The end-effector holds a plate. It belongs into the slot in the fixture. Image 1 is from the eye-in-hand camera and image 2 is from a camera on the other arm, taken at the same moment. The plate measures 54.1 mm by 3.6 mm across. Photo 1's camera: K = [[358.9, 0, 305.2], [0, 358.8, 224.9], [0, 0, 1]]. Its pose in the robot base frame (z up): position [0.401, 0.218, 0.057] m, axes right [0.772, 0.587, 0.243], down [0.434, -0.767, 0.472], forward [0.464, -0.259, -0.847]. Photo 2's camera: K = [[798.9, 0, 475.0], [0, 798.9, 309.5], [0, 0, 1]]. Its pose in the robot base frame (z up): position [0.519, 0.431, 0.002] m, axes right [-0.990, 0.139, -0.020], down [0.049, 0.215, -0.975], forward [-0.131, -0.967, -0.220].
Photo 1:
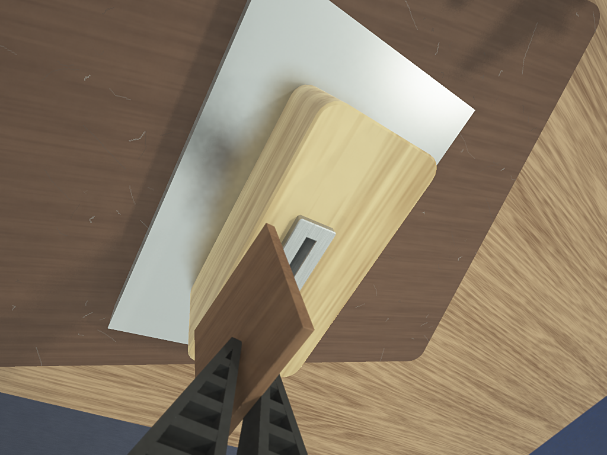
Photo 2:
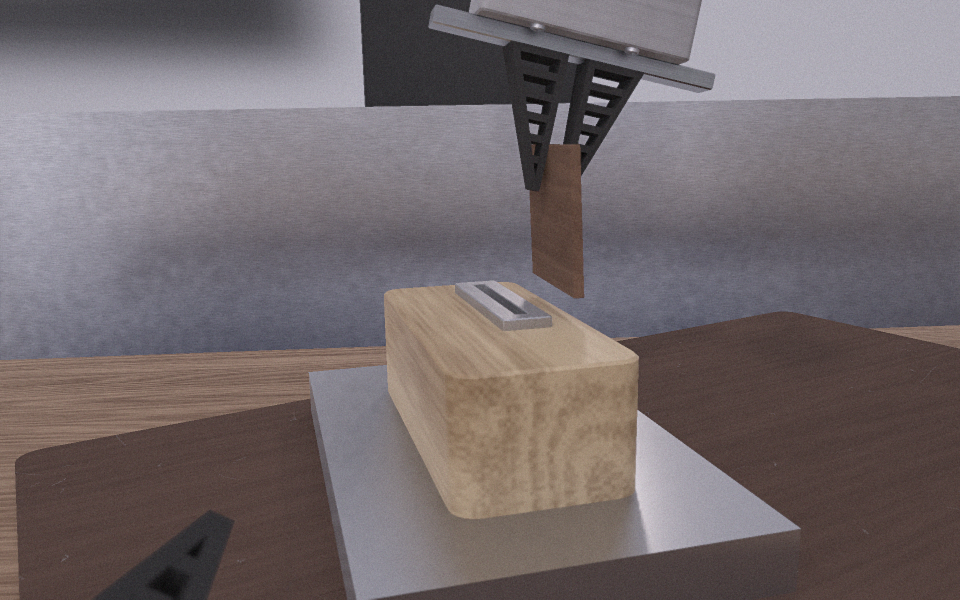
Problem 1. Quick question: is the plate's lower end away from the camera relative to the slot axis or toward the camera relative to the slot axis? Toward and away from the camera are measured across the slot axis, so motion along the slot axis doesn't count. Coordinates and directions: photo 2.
away
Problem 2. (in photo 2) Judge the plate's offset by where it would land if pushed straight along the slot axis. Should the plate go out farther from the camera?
No
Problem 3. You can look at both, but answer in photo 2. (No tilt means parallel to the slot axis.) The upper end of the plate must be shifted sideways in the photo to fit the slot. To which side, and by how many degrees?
Right, 2.1°
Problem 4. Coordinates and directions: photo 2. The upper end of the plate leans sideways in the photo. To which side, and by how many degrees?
Left, 2.1°
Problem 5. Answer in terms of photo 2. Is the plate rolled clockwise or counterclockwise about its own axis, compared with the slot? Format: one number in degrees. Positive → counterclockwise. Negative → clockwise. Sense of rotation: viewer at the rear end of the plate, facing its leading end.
-4.2
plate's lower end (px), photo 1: (232, 280)
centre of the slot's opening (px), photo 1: (278, 293)
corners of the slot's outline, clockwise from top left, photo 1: (306, 237), (316, 241), (253, 341), (244, 339)
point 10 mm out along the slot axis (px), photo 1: (282, 309)
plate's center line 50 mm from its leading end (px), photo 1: (250, 401)
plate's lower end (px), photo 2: (556, 284)
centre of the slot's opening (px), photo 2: (498, 297)
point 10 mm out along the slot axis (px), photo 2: (498, 270)
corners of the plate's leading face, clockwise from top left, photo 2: (532, 273), (541, 272), (584, 297), (573, 298)
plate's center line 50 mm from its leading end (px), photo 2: (551, 145)
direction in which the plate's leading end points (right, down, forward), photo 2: [0.06, 0.98, 0.21]
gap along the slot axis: 4 mm
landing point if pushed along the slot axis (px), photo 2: (556, 294)
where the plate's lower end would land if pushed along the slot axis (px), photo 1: (231, 274)
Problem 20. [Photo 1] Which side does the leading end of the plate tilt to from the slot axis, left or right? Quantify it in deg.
left, 1.1°
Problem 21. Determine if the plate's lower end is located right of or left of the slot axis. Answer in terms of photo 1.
left
